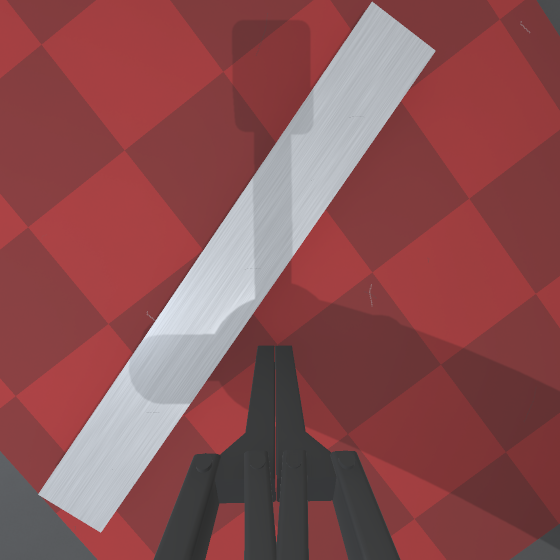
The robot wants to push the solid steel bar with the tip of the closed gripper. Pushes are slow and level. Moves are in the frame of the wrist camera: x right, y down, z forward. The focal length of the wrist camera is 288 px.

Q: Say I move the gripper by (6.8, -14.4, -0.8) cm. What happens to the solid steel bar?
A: It slides along with almost no turn.

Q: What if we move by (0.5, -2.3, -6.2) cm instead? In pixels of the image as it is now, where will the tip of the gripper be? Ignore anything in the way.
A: (290, 328)
